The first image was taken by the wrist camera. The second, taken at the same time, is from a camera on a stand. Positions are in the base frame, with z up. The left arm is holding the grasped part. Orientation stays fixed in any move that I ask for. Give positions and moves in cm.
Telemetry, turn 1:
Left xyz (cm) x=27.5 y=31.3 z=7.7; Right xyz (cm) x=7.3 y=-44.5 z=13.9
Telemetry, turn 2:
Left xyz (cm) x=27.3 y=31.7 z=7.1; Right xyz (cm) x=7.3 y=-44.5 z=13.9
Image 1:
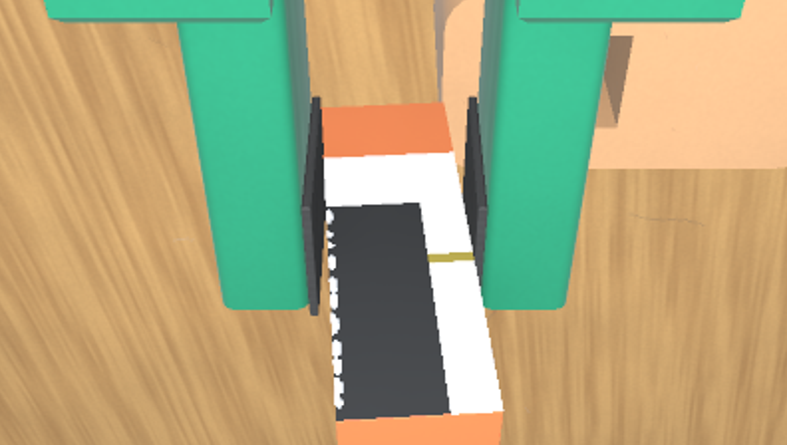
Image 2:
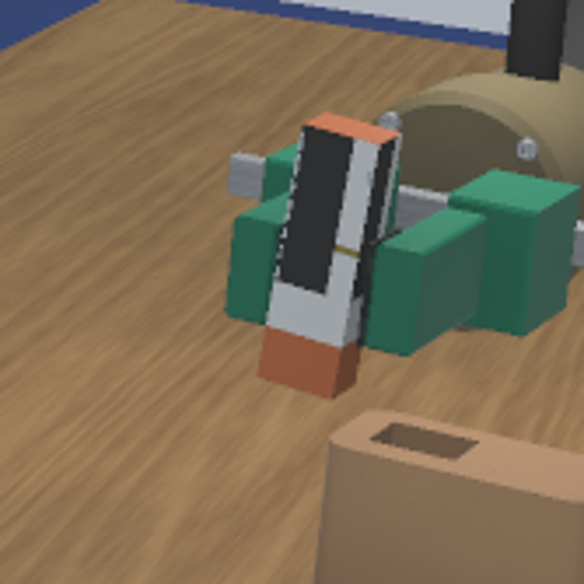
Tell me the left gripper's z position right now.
7.1

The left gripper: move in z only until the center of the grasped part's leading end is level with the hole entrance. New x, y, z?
x=27.3 y=31.7 z=6.2

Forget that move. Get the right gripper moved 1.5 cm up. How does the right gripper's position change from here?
x=0.0 y=0.0 z=1.5
